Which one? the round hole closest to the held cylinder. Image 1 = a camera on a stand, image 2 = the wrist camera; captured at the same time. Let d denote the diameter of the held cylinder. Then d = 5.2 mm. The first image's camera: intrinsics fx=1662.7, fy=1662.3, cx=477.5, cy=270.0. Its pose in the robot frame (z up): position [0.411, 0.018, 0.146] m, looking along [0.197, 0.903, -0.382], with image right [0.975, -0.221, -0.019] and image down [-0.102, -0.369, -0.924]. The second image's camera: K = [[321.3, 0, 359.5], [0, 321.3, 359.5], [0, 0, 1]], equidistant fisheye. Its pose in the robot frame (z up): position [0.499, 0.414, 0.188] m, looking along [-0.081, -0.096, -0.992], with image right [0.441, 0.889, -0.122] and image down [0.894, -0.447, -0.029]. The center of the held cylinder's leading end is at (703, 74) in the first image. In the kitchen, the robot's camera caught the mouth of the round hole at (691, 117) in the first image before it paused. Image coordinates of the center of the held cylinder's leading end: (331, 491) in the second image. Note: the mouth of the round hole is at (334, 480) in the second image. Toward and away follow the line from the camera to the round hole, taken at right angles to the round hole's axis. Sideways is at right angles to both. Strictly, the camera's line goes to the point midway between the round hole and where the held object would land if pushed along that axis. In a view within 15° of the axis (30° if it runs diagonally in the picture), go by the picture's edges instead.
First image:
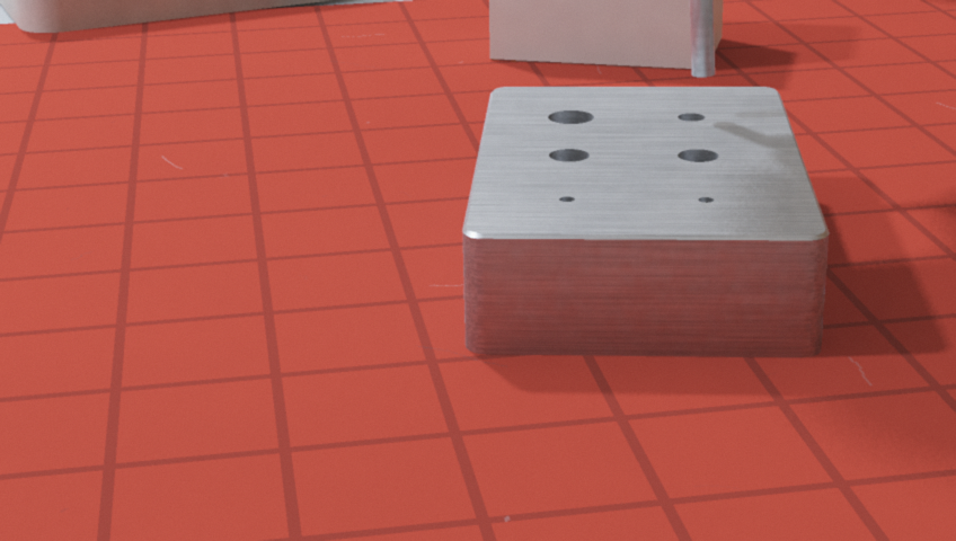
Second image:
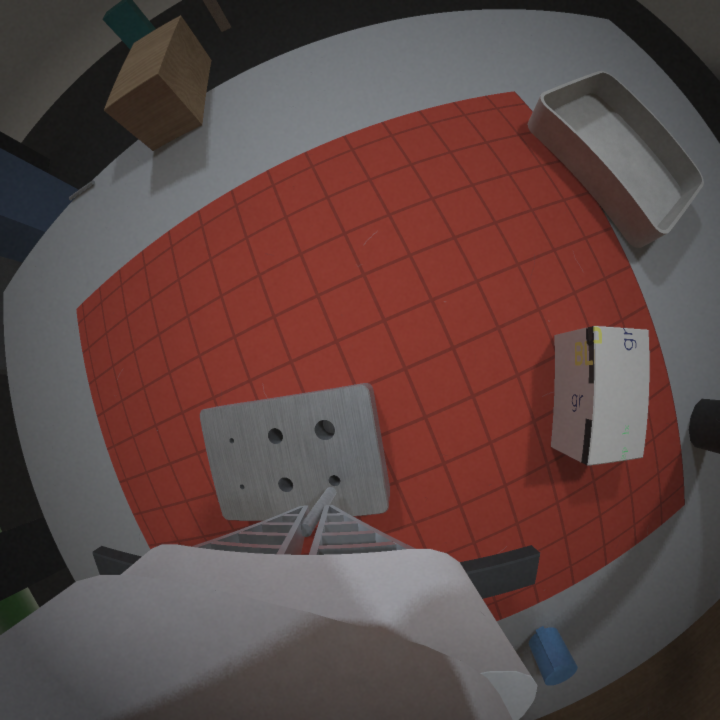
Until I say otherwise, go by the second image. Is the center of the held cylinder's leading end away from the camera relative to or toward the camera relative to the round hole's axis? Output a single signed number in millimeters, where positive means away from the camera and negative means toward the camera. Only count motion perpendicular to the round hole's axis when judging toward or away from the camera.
2
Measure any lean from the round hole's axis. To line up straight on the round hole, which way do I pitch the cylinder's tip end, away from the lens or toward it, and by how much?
Toward the lens, 3°
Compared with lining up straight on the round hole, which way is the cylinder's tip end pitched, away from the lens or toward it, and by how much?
Away from the lens, 3°
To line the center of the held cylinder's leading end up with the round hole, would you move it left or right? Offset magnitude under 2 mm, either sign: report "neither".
neither
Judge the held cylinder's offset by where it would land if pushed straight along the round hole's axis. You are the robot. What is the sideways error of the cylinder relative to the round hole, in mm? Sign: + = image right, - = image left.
+1 mm
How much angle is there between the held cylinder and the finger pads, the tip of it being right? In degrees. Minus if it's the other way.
8
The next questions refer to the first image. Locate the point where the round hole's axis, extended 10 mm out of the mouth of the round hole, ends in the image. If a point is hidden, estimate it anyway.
(692, 74)
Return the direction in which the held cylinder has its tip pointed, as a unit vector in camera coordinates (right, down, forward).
[0.08, 0.93, 0.36]
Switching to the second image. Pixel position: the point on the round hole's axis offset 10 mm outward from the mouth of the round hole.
(330, 487)
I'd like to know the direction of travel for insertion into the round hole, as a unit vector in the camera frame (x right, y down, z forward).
[0.12, 0.03, 0.99]
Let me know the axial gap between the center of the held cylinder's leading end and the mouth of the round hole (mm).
10
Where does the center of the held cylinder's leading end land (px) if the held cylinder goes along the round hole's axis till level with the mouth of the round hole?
(335, 484)
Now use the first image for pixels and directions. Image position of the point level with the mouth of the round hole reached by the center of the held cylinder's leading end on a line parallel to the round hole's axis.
(701, 117)
